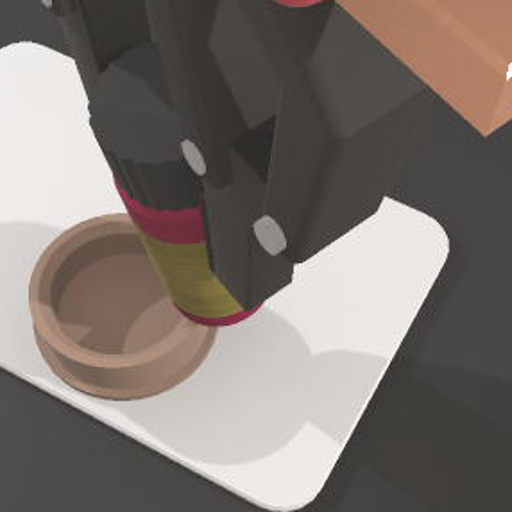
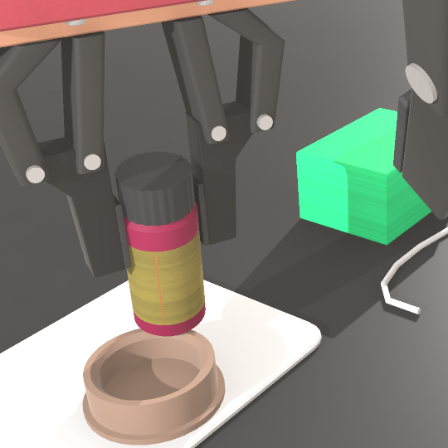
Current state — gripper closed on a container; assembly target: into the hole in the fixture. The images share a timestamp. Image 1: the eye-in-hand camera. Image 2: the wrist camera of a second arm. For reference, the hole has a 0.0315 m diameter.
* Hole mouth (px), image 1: (118, 287)
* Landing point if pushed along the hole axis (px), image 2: (171, 320)
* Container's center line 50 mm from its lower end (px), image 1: (170, 129)

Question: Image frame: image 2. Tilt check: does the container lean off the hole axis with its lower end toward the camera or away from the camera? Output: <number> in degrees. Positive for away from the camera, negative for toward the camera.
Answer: 8

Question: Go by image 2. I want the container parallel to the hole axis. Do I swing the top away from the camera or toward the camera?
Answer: Away
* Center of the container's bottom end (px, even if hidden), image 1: (221, 282)
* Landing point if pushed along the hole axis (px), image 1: (221, 286)
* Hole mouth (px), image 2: (149, 362)
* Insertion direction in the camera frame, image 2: [0.04, 0.88, 0.46]
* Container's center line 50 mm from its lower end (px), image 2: (155, 189)
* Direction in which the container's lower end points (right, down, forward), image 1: [0.12, 0.28, 0.95]
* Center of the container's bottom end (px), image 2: (170, 316)

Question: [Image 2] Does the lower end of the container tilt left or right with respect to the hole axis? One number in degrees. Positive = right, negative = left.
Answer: -1

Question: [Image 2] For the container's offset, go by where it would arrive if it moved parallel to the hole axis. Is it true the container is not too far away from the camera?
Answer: No

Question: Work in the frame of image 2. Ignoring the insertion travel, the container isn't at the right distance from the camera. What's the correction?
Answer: Bring it closer to the camera.
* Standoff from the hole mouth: 2 mm
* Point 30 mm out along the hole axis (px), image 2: (135, 279)

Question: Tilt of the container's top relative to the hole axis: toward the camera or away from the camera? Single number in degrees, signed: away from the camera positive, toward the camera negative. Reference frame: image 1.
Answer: -3
